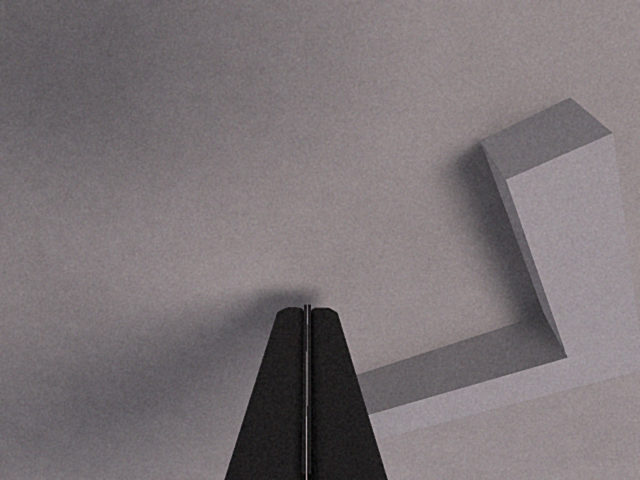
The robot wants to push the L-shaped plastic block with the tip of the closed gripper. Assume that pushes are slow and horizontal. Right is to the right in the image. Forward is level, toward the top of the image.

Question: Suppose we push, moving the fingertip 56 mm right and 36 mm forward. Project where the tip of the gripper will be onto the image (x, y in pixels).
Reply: (596, 194)

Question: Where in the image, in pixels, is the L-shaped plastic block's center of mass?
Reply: (515, 326)

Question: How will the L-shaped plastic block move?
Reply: It slides, and turns clockwise by about 25° (seen from above).
